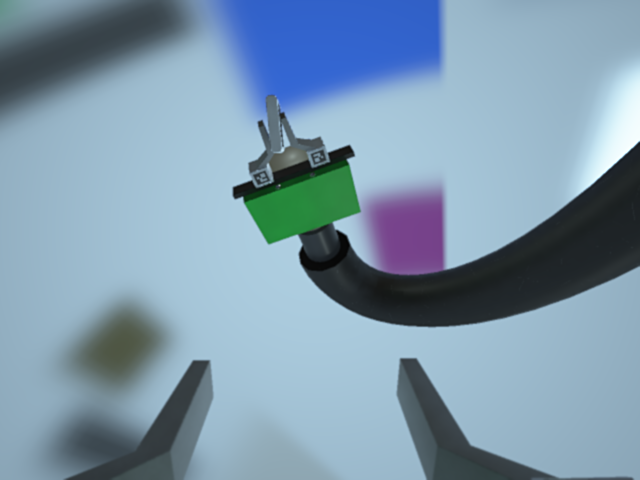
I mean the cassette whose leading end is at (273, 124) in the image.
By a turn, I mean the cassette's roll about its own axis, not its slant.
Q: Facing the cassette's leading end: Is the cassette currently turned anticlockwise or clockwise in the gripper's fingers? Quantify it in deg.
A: clockwise, 15°
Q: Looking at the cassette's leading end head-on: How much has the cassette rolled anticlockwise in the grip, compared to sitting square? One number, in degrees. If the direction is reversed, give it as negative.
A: -15
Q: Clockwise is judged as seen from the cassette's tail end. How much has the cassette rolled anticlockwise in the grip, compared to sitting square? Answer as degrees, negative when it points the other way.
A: 15
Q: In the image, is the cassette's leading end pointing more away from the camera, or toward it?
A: toward
